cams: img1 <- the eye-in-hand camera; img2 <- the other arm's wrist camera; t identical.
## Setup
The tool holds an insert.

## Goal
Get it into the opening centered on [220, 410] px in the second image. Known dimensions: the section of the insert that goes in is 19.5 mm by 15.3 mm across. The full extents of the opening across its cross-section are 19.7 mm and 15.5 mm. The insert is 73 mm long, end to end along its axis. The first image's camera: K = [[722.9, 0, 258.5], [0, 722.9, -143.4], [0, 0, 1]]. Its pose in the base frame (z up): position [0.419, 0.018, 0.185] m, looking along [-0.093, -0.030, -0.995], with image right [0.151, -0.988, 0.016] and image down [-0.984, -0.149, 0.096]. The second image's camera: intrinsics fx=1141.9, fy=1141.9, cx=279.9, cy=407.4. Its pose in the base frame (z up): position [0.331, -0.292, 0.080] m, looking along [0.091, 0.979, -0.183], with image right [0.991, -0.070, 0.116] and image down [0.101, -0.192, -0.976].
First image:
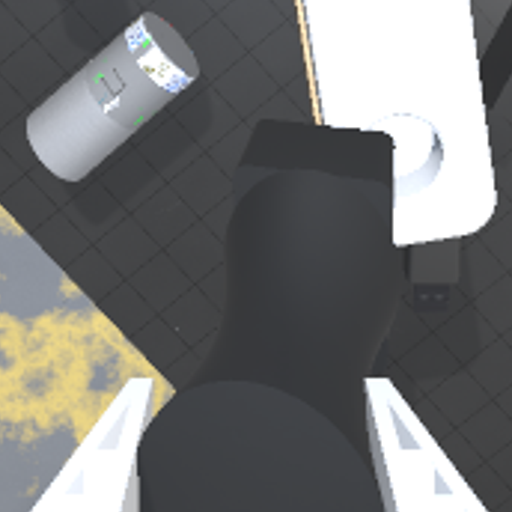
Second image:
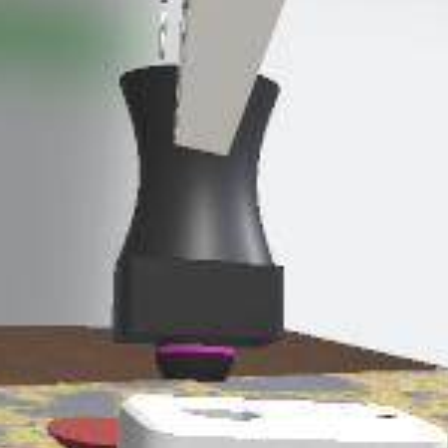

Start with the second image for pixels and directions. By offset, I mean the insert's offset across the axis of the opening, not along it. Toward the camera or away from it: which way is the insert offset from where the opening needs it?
Away

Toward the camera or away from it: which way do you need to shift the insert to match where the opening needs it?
Toward

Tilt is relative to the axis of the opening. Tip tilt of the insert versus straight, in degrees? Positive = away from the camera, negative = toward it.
-13°

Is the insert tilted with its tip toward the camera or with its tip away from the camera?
It's tilted 13° with its tip toward the camera.

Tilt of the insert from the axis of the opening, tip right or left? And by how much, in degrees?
Right, 5 degrees

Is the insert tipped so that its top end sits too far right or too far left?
left

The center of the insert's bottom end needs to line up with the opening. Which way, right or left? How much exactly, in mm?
Right, 6.9 mm

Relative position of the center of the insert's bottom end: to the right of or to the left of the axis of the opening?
Left

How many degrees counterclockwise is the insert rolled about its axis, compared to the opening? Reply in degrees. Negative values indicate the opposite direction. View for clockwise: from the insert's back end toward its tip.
-9

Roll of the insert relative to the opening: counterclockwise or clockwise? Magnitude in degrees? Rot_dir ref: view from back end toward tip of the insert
Clockwise, 9 degrees
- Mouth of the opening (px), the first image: (401, 158)
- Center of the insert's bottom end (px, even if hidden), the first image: (328, 184)
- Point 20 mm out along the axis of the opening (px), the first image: (422, 210)
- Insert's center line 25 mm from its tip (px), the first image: (311, 261)
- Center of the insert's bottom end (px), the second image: (194, 380)
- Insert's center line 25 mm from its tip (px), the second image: (196, 279)
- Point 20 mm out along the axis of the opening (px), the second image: (229, 325)
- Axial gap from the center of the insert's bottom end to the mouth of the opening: 3.6 mm
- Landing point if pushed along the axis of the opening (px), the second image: (193, 394)
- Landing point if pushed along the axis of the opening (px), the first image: (326, 176)
